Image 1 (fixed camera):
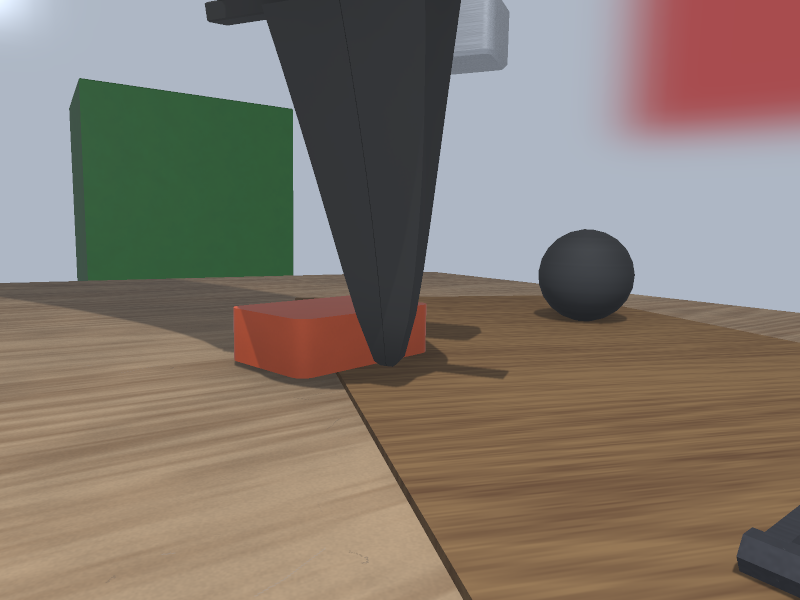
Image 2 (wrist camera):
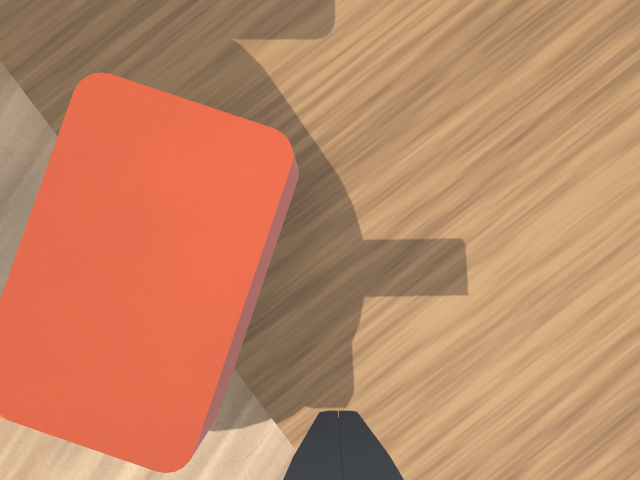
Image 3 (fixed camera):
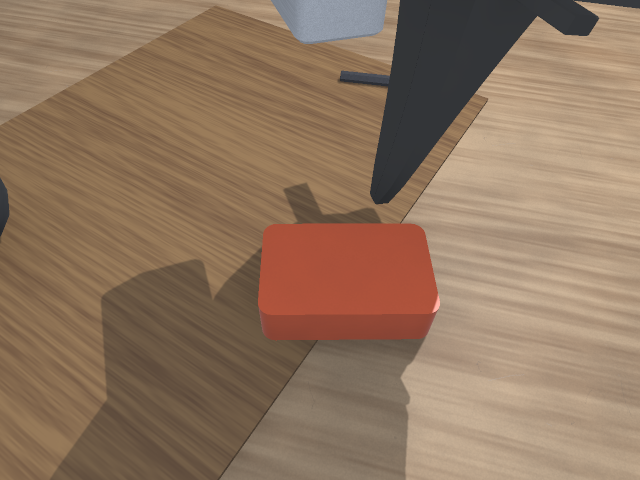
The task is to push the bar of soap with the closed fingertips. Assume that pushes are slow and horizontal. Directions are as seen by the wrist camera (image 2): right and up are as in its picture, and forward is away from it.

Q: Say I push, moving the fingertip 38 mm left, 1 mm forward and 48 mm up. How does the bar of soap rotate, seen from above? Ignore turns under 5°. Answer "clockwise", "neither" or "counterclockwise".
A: counterclockwise

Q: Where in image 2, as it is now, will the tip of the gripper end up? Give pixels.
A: [183, 226]
